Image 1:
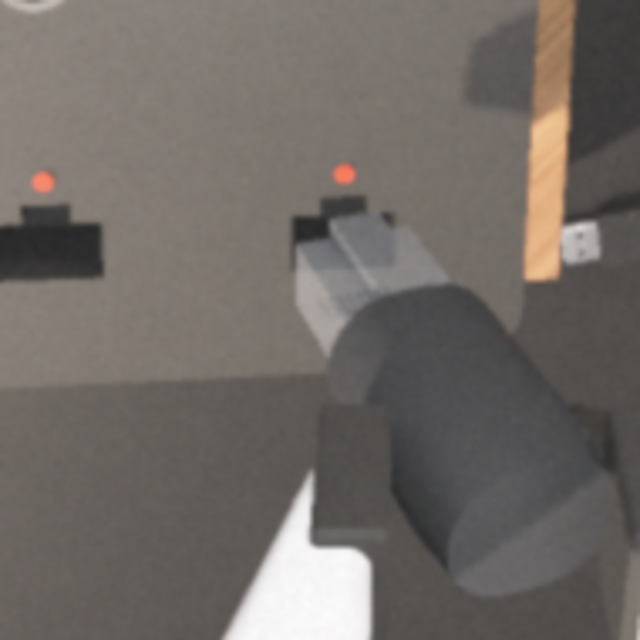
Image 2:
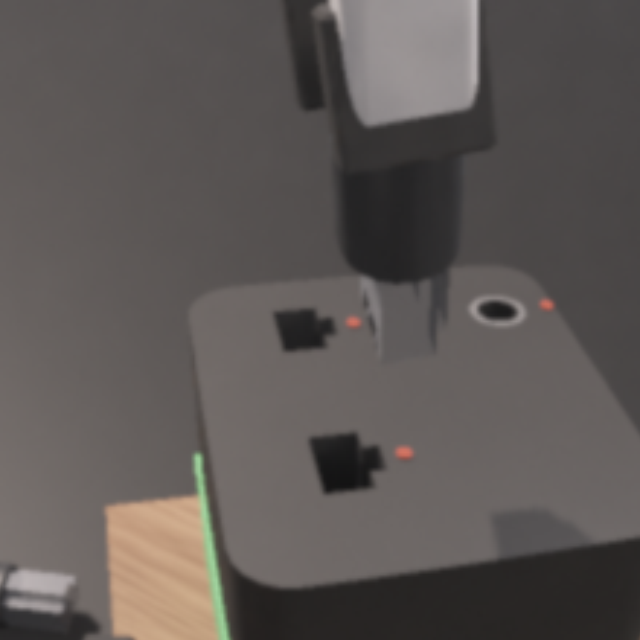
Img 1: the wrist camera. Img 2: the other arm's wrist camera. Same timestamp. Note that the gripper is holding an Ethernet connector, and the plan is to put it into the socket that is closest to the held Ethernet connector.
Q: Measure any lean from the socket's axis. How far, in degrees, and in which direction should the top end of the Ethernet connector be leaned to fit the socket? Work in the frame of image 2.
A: 3° to the right

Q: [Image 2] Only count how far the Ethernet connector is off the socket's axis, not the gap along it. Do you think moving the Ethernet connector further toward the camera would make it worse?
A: No

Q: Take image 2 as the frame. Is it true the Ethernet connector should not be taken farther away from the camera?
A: Yes

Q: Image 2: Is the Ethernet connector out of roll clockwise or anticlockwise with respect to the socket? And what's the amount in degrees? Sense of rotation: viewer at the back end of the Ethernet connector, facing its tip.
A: 0 degrees

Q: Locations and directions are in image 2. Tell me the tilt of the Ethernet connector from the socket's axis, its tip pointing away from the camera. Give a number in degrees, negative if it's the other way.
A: 17

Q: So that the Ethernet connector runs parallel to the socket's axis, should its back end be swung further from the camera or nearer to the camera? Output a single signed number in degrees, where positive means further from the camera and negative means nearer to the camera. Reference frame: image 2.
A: 17
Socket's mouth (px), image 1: (343, 242)
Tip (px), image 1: (351, 262)
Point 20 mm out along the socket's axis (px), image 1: (359, 325)
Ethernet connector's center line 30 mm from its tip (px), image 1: (479, 448)
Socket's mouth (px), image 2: (341, 462)
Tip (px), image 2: (397, 324)
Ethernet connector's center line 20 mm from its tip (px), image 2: (396, 203)
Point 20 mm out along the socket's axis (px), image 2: (343, 332)
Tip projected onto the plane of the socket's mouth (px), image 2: (391, 451)
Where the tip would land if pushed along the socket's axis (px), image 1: (336, 185)
